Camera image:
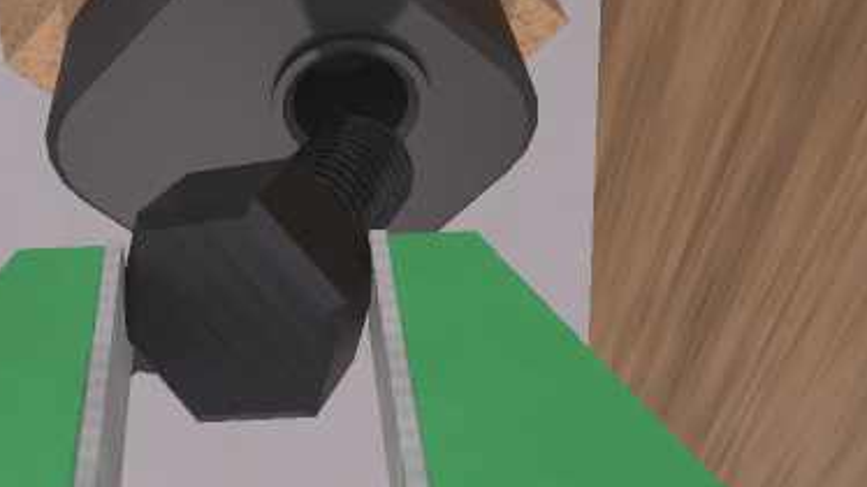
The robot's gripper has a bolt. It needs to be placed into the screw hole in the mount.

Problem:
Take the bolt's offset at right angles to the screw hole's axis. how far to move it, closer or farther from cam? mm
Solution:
farther, 1.1 mm
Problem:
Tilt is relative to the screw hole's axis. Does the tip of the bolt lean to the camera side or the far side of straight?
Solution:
It leans to the far side, by 19°.
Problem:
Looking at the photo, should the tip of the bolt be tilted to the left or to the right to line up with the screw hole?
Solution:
To the left.
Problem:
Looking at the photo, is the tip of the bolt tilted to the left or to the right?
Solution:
To the right.
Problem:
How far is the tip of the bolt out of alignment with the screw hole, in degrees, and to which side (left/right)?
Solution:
21 degrees, right
